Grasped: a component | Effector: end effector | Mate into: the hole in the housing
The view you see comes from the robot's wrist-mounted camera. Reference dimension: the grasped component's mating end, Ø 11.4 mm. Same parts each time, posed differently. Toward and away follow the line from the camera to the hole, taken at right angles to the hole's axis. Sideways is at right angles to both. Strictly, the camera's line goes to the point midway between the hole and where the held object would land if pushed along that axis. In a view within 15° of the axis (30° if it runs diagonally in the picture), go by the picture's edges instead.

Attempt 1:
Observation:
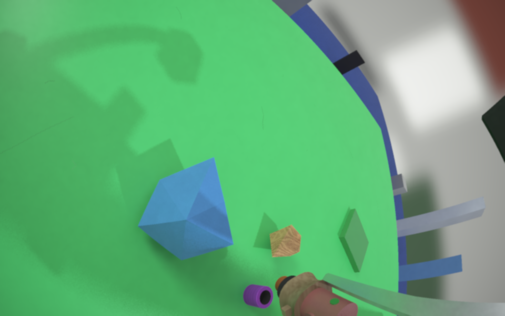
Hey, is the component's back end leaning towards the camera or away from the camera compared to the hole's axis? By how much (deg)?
Towards, 8°
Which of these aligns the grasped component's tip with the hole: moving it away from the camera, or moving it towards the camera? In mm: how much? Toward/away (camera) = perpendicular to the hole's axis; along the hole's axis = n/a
Away, 13 mm
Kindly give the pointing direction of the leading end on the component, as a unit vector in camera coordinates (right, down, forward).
[-0.46, 0.05, 0.89]
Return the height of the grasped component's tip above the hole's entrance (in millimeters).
25 mm

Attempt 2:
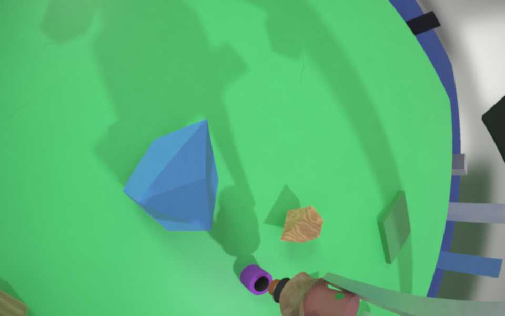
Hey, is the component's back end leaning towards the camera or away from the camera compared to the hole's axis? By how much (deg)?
Away, 8°
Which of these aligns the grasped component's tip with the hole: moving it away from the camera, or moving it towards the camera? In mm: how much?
0 mm
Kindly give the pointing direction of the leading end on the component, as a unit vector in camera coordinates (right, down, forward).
[-0.64, 0.08, 0.76]
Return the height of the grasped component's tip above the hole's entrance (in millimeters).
11 mm

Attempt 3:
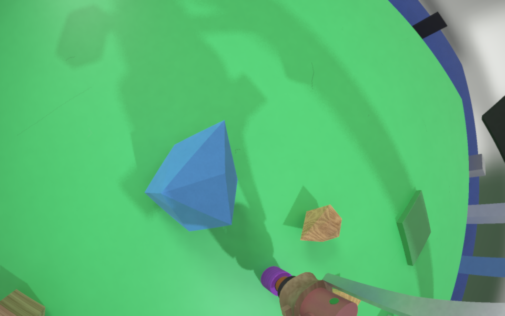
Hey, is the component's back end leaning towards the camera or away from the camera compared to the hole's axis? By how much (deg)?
Away, 6°
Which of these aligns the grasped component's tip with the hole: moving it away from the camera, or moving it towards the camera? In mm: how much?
Away, 3 mm
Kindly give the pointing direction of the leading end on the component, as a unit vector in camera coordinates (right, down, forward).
[-0.45, 0.06, 0.89]
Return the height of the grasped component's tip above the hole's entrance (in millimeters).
4 mm

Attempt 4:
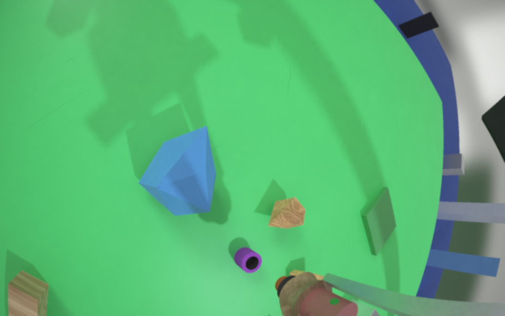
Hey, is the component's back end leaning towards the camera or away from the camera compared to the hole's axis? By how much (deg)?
0°
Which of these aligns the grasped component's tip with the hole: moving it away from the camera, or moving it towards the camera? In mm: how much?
0 mm
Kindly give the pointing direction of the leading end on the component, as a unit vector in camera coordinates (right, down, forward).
[-0.46, 0.05, 0.89]
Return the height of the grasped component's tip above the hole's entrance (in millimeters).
40 mm

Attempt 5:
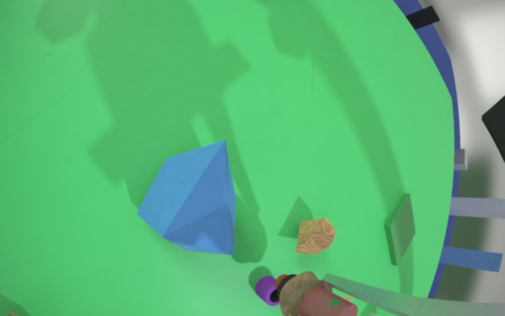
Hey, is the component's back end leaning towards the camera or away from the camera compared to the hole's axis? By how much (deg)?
Away, 2°
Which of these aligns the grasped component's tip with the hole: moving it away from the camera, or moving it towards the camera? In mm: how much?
Away, 10 mm
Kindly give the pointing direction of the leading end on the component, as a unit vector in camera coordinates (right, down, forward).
[-0.47, 0.00, 0.88]
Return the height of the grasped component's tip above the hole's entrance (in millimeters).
5 mm

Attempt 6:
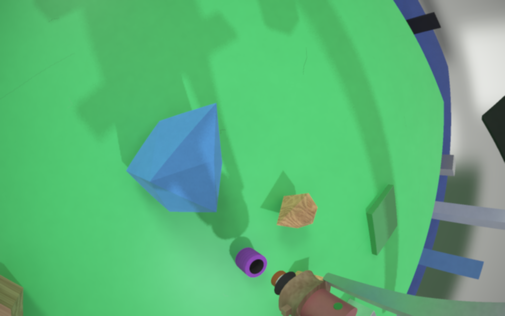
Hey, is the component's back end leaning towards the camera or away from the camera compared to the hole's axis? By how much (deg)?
Away, 7°
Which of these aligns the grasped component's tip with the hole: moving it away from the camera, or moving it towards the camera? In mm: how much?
Towards, 1 mm
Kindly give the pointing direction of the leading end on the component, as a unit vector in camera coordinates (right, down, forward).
[-0.55, -0.14, 0.82]
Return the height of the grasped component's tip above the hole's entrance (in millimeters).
20 mm

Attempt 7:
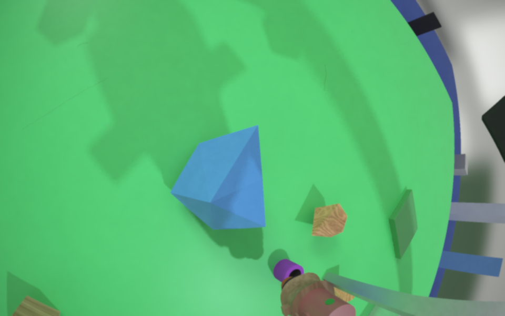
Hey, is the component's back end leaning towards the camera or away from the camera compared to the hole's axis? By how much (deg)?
Towards, 9°
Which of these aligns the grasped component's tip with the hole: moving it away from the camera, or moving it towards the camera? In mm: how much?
Away, 12 mm
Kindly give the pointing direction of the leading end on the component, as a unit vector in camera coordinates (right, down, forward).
[-0.31, 0.10, 0.95]
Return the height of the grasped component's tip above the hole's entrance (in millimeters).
11 mm

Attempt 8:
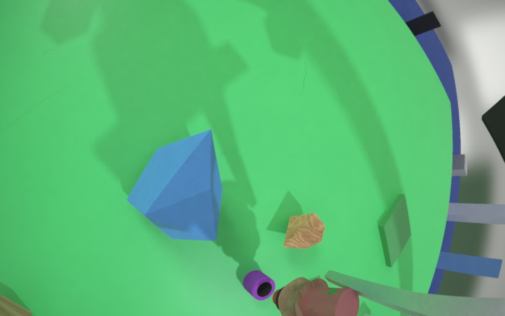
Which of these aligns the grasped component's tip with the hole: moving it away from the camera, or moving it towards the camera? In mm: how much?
Towards, 3 mm
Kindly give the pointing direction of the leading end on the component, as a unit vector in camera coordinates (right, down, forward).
[-0.52, 0.33, 0.79]
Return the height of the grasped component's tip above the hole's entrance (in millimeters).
12 mm
